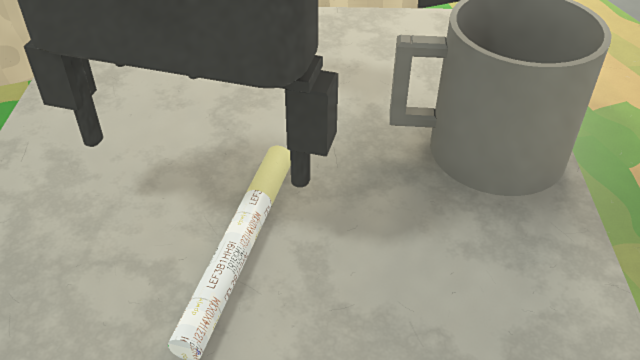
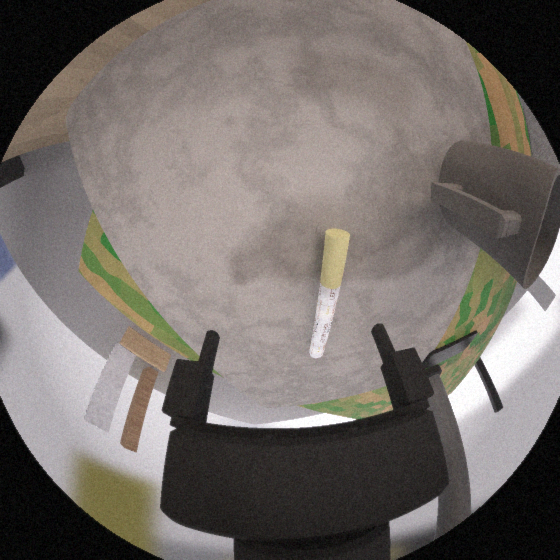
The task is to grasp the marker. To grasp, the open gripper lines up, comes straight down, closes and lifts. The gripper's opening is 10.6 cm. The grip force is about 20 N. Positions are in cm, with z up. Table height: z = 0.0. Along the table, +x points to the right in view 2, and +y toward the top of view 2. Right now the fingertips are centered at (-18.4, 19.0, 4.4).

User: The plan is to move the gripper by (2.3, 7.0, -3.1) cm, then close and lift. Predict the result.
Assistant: The fingers miss it, and close on air.

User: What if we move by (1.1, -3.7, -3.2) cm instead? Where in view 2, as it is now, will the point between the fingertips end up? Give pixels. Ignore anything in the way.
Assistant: (303, 330)

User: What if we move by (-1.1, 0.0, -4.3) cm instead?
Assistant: (279, 292)

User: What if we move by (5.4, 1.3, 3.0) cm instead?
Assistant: (394, 354)
